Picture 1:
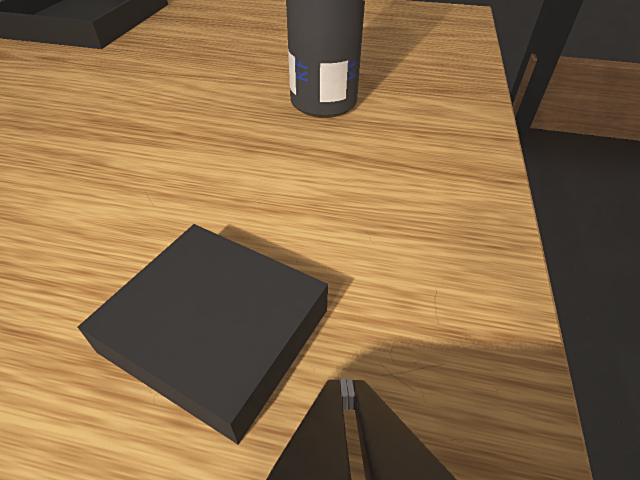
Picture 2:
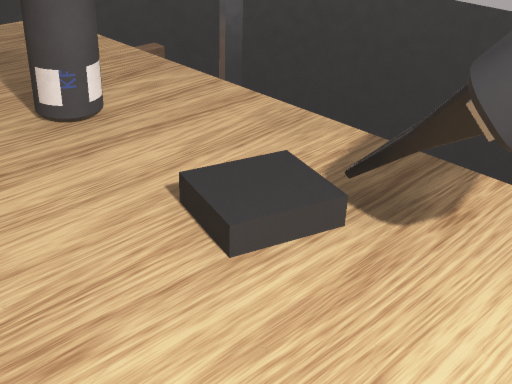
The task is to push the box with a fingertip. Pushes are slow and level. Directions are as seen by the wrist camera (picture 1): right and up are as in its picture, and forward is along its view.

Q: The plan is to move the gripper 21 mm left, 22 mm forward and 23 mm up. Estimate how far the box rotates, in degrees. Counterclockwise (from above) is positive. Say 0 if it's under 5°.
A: 12

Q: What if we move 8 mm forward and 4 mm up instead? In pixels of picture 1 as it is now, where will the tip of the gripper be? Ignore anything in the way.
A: [344, 368]

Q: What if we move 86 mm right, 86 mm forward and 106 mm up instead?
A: [484, 150]

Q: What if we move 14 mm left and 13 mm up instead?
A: [307, 350]

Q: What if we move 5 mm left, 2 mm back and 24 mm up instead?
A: [333, 322]

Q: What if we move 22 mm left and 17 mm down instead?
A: [285, 431]

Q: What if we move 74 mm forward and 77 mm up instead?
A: [337, 199]

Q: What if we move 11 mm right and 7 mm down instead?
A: [375, 405]
